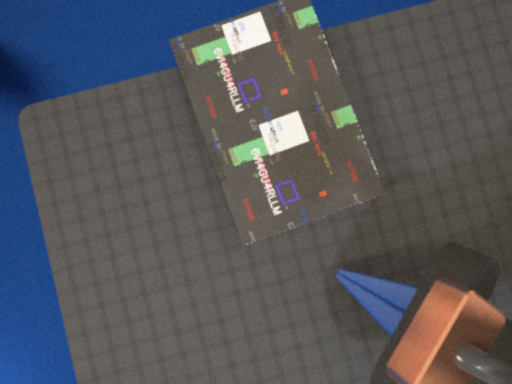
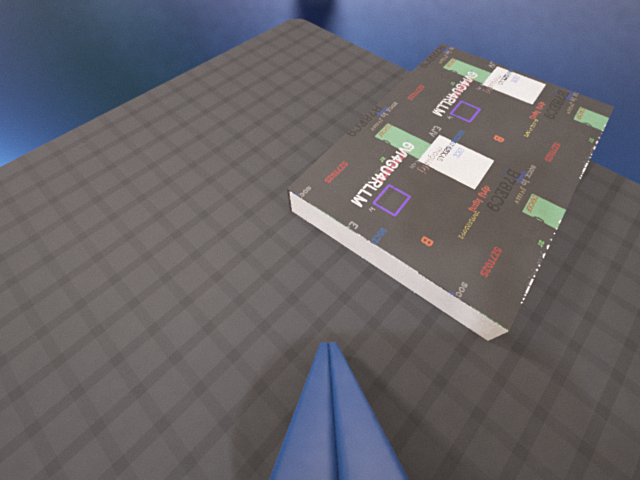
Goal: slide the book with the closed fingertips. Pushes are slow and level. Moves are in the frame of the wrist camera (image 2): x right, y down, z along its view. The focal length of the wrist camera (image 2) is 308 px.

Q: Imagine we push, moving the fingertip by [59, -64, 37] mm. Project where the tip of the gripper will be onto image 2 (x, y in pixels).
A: [422, 225]

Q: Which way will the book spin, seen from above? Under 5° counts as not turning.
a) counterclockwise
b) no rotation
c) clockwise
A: b
